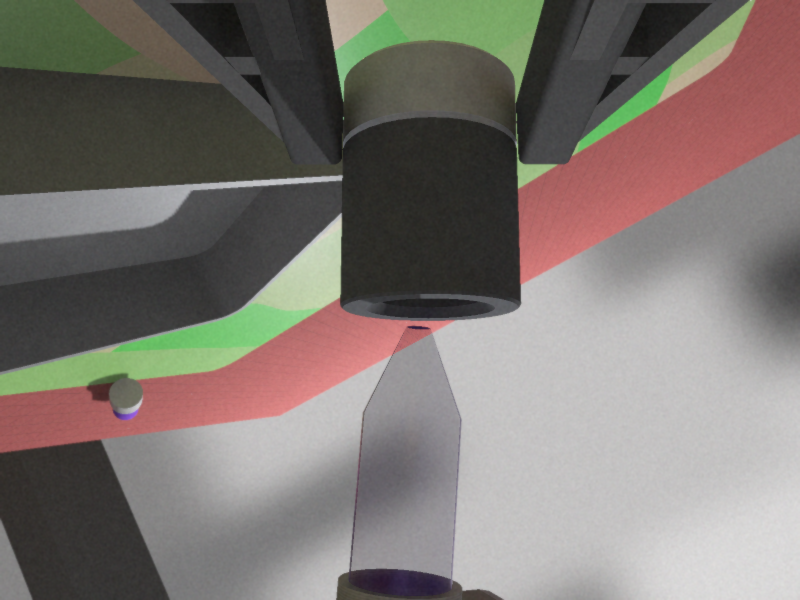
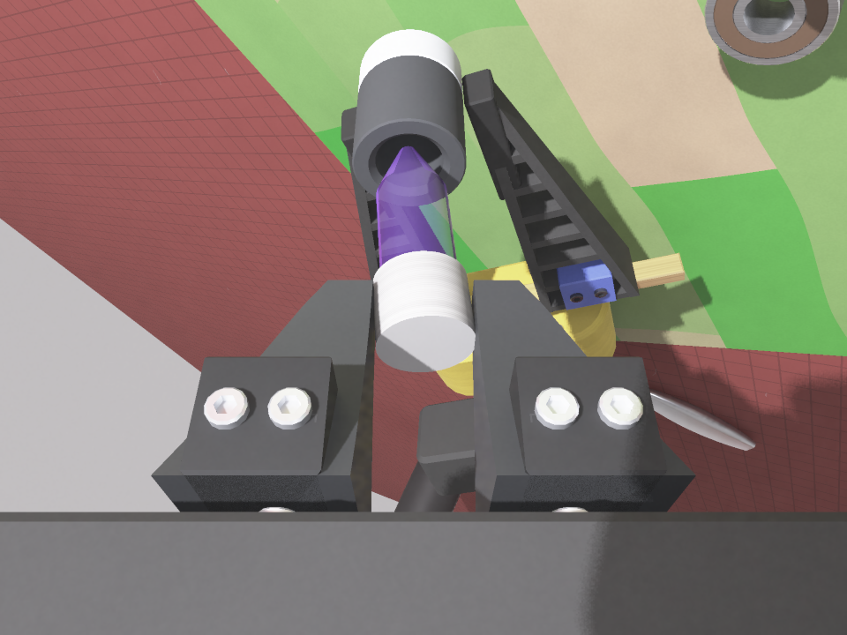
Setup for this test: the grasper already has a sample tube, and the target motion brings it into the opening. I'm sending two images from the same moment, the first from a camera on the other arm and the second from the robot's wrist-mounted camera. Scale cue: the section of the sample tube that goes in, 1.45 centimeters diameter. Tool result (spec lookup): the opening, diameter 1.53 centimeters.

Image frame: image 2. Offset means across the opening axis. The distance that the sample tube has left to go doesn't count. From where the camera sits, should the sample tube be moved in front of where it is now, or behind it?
behind

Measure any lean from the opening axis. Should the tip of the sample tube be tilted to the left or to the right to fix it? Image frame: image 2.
The tip should be tilted to the right.
